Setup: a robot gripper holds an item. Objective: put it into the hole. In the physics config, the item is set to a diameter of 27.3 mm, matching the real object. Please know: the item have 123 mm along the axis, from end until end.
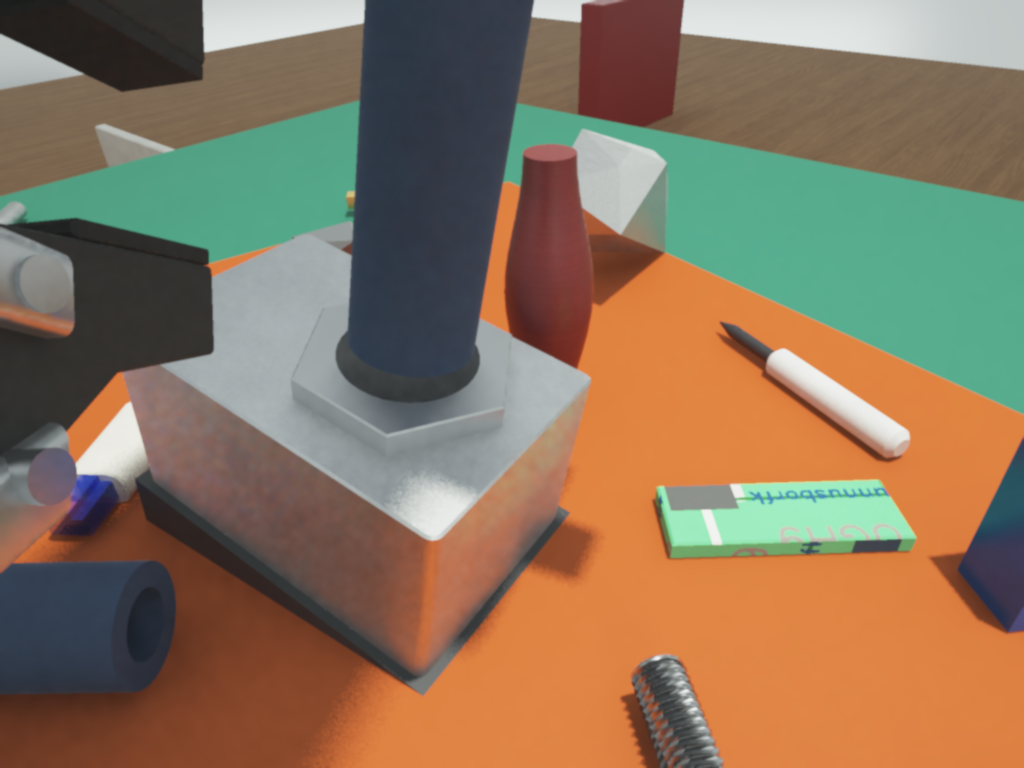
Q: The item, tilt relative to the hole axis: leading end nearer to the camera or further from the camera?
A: Nearer

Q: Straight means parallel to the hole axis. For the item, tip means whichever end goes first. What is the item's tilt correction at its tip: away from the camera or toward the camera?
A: The tip needs 5° away from the camera.

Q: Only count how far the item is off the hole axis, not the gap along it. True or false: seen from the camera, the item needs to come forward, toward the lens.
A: True

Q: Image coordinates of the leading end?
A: [411, 340]

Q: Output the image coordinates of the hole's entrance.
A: [408, 354]

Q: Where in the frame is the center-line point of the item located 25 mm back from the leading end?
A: [423, 233]

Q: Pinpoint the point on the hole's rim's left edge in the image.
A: [335, 350]

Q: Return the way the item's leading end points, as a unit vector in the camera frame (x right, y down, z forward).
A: [-0.17, 0.81, 0.57]

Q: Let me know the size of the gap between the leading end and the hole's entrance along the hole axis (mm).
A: 3

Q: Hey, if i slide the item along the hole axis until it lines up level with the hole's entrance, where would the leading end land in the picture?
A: [411, 350]

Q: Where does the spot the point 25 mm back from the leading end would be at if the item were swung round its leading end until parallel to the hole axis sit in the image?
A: [416, 238]
